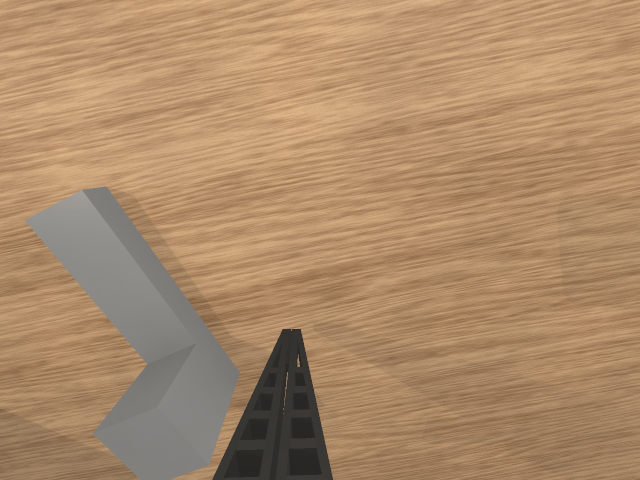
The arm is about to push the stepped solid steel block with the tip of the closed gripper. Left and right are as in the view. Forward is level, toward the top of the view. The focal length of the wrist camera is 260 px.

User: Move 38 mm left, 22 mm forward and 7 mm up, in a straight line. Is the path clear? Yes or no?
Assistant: Yes
